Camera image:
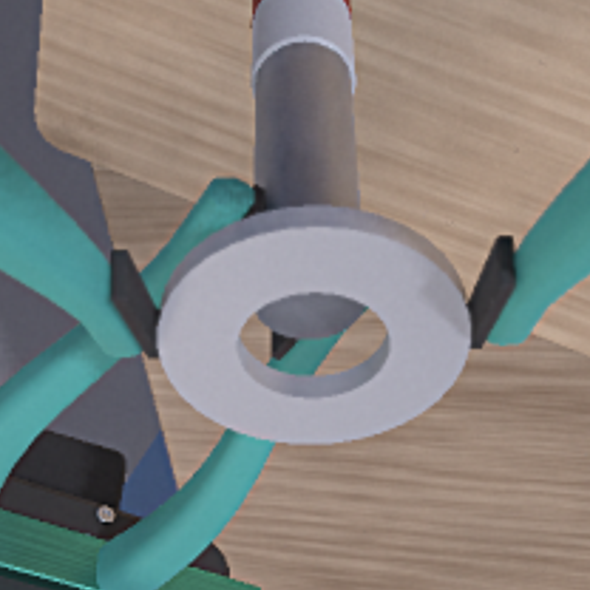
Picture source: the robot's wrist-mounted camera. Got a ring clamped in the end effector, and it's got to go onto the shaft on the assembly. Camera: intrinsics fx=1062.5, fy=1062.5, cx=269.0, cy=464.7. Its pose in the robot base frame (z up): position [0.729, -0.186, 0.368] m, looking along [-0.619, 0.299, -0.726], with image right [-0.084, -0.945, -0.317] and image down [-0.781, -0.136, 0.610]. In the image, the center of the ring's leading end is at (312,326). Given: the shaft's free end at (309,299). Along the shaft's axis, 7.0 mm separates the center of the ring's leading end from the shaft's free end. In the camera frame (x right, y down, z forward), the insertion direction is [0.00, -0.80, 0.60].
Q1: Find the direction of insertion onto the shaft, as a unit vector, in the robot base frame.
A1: [0.25, 0.29, -0.92]
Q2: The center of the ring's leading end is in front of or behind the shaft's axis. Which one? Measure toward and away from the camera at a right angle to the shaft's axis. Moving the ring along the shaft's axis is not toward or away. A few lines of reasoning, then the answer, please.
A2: Leading end at (312,326), shaft at (309,299)
Gap along the axis ≈ 7.0 mm
Pushed straight on, it lands at (311,293)
Its miss has a component of 5.9 px toward the viewer
Scale that way ≈ 4.71 px/mm
Offset = 5.9 / 4.71 = 1.3 mm
Answer: In front
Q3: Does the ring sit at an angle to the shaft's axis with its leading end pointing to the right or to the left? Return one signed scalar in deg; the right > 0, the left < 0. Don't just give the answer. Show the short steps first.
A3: Leading end at (312,326)
10 mm back along its center line: (314,376)
If it were straight, that would be at (314,376)
The difference has a component of 0.3 px to the left
At about 6.94 px/mm, that's 0.3 / 6.94 = 0.0 mm
Its tail end leans asin(0.0 / 10) = 0° that way
Answer: 0
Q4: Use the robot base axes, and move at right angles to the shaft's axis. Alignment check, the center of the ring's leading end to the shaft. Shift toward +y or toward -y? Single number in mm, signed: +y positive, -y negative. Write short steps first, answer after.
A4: Move to the right ≈ -0.4 mm, along [-0.03, -0.95, -0.30]
Move away from the viewer ≈ 1.2 mm, along [-0.97, 0.11, -0.23]
y: -0.4 × -0.95 + 1.2 × 0.11 = 0.5 mm
Answer: 0.5
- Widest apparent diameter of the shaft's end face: 115 px
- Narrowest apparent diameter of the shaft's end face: 83 px
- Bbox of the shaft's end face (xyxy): [252, 256, 367, 339]
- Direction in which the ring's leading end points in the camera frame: [0.01, -0.80, 0.60]
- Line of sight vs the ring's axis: 46°
